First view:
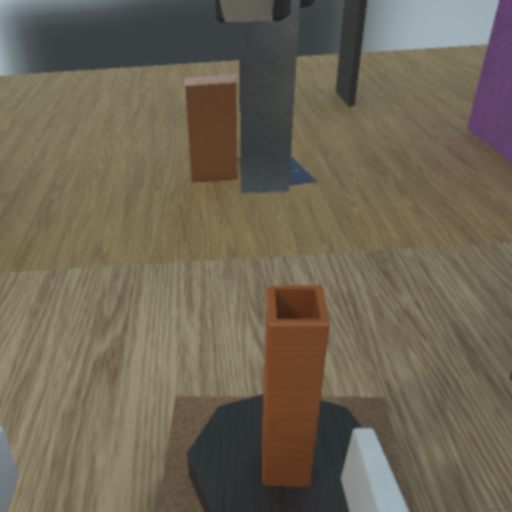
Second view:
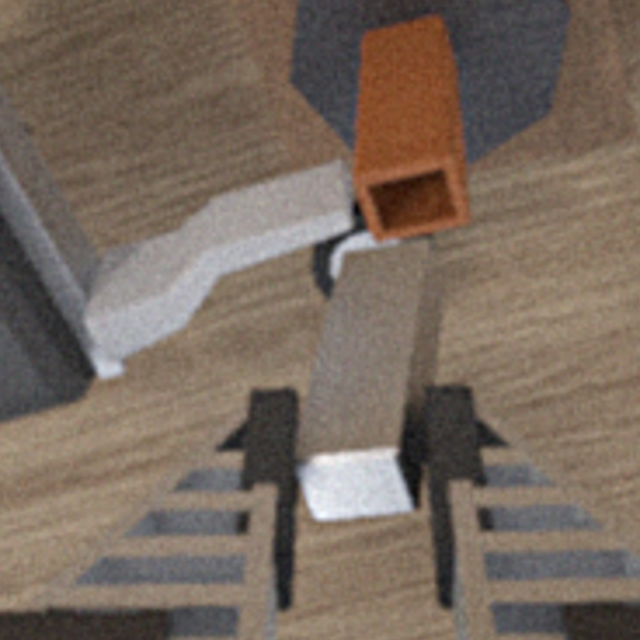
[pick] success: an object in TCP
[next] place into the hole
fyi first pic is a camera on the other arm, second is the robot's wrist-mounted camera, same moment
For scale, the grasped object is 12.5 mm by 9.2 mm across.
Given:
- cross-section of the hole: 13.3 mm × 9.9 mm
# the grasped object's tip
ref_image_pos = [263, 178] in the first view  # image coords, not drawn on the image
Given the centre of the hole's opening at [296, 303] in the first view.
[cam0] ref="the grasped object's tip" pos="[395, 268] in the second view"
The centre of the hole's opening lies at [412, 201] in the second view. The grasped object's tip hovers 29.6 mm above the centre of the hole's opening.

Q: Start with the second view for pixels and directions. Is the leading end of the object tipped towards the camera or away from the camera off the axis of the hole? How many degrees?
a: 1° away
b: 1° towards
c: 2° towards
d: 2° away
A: c
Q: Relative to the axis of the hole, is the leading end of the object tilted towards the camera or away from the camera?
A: towards
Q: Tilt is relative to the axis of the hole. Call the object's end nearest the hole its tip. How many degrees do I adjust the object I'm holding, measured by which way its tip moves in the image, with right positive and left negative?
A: -6°
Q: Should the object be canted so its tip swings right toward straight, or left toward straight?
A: Left
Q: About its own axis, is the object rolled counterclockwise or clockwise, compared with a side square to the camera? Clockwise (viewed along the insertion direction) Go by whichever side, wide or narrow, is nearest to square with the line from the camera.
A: counterclockwise
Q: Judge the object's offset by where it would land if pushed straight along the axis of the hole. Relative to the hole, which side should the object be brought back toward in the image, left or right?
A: Right
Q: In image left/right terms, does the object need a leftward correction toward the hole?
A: No
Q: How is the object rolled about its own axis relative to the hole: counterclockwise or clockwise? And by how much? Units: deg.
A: 1° counterclockwise
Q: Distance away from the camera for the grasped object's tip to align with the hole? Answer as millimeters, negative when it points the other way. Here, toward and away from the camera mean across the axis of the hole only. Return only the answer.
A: 8.0
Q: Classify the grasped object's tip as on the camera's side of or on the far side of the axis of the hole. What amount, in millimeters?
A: 8.0 mm to the camera's side
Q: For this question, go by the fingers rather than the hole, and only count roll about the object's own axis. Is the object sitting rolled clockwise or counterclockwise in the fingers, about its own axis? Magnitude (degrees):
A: 16° counterclockwise
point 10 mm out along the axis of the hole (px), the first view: [299, 265]
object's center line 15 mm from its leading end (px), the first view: [265, 98]
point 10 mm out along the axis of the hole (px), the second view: [413, 235]
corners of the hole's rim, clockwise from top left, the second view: [366, 185], [443, 168], [458, 217], [382, 233]
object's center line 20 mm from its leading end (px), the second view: [376, 366]
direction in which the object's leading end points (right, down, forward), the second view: [0.16, -0.44, 0.89]
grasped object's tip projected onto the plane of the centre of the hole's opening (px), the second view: [395, 160]
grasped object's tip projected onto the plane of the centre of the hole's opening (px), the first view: [261, 305]
